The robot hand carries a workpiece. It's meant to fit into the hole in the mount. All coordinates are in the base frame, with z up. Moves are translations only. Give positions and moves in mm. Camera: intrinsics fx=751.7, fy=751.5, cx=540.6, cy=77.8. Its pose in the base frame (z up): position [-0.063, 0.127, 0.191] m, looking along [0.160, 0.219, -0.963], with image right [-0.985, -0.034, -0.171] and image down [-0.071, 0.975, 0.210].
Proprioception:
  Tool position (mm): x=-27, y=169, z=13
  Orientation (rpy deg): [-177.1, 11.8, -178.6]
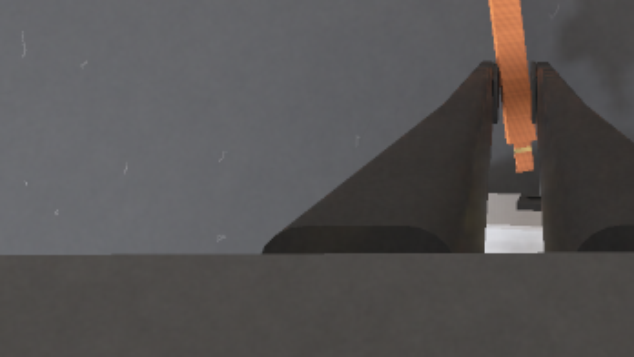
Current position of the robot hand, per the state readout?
x=-27, y=169, z=13

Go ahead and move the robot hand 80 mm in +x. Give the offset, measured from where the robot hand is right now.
x=80, y=0, z=0

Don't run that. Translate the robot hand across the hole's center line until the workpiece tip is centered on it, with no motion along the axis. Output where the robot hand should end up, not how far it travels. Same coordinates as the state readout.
x=-29, y=169, z=10
